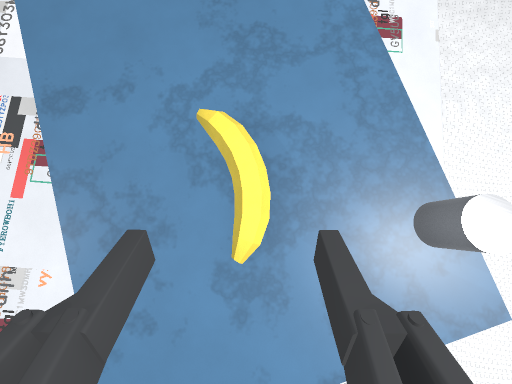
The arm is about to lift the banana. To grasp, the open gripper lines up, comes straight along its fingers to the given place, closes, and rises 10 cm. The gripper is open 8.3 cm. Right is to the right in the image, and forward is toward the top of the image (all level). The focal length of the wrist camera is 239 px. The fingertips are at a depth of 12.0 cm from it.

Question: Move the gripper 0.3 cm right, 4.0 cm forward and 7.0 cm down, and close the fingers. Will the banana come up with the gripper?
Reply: Yes.

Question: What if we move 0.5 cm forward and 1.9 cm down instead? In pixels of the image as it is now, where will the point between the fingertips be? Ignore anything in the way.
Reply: (237, 234)

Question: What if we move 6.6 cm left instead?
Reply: (102, 246)
